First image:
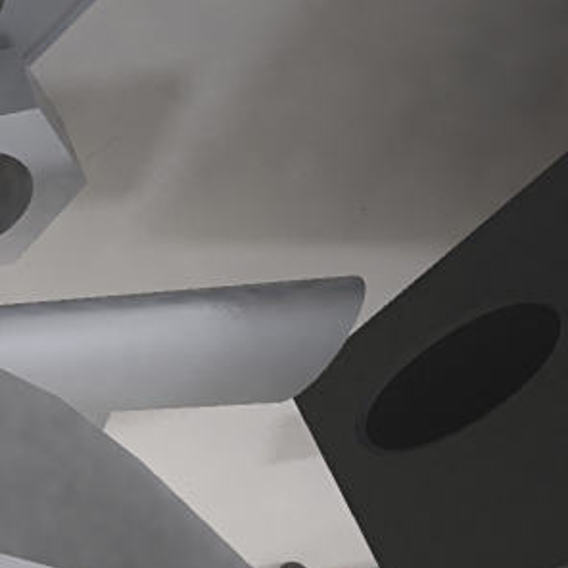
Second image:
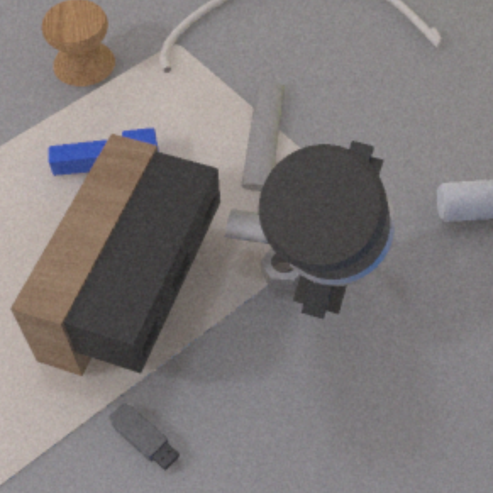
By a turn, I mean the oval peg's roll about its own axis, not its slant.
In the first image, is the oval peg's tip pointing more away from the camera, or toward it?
away
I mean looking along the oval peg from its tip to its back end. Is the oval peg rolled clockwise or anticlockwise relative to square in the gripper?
anticlockwise
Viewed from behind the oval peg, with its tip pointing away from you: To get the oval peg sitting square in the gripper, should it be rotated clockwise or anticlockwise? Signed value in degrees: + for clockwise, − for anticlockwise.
-26.4
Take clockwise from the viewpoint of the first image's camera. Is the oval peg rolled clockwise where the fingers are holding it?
yes
